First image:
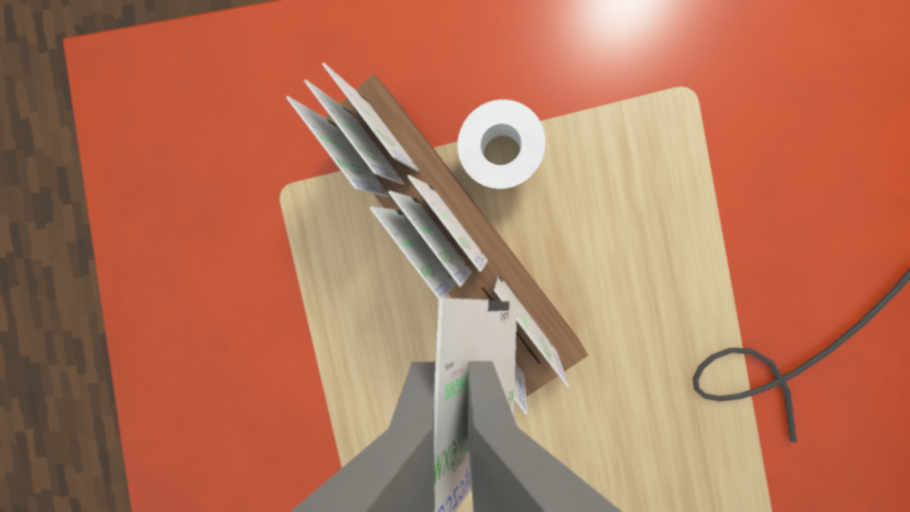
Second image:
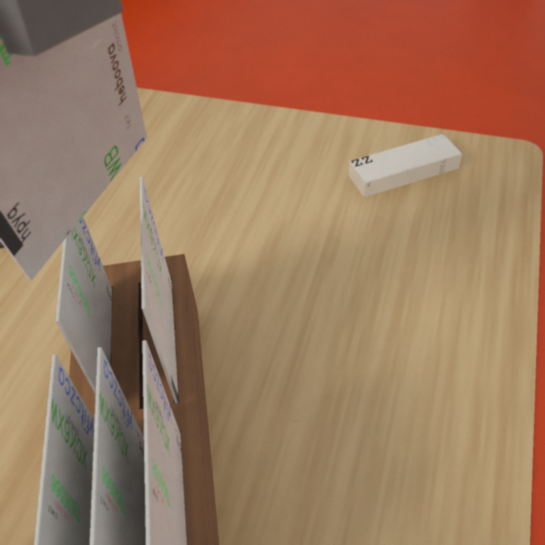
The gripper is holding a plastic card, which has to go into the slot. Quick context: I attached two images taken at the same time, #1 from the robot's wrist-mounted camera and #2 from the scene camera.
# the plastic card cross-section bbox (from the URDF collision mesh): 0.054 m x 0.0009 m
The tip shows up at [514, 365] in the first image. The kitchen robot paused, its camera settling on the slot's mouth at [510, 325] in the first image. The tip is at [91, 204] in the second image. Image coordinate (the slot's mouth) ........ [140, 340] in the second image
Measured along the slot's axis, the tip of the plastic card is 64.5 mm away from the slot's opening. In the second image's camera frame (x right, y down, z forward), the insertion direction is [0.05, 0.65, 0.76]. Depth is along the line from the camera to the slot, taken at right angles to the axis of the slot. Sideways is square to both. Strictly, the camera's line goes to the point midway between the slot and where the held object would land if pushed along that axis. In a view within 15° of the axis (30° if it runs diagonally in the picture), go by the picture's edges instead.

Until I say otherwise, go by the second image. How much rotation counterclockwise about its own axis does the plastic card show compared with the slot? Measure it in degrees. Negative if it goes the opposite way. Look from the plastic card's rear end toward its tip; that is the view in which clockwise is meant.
-37

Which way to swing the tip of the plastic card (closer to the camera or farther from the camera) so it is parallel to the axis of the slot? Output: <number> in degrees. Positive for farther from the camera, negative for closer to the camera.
-16

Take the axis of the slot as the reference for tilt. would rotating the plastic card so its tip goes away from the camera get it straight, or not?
no

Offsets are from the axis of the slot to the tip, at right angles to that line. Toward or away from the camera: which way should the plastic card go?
Toward the camera

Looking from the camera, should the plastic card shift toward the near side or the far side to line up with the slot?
Near side
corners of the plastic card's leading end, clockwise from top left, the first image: [514, 304], [516, 304], [513, 429], [511, 428]
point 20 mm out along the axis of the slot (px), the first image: [510, 334]
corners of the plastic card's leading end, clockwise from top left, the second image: [142, 140], [144, 141], [34, 277], [32, 275]
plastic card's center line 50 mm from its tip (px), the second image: [40, 77]
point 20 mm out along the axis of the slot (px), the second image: [127, 306]
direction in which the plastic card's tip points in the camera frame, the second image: [-0.05, 0.43, 0.90]
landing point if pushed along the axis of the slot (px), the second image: [140, 335]
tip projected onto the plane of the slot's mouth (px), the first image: [513, 328]
